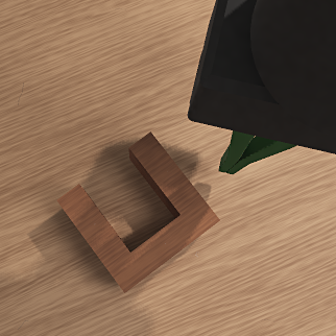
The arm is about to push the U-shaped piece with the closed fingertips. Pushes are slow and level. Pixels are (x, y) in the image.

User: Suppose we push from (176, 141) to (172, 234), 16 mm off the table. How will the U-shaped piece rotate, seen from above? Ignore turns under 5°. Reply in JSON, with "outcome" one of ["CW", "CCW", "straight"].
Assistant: {"outcome": "CW"}
